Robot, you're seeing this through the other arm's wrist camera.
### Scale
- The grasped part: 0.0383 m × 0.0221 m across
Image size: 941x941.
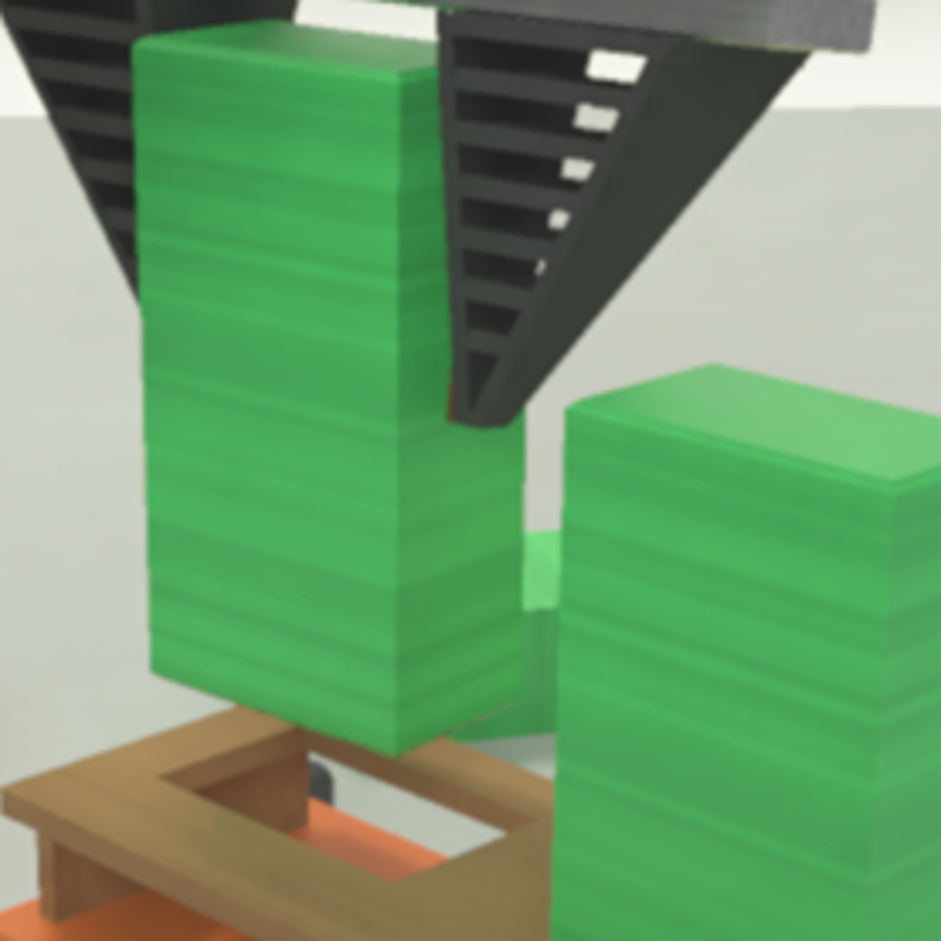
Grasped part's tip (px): [333, 693]
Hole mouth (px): [344, 797]
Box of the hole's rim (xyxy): [154, 724, 540, 882]
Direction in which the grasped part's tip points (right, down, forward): [-0.01, 0.95, 0.32]
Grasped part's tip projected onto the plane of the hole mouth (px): [333, 770]

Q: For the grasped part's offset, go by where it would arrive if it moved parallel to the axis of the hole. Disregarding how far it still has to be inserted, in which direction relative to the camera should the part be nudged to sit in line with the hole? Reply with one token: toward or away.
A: toward

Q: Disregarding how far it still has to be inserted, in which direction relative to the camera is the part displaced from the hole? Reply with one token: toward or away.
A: away

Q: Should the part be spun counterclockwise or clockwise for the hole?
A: Clockwise

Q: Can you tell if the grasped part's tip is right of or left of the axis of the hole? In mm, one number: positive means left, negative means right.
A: 1.2

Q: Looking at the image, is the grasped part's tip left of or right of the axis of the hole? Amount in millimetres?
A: 1.2 mm left
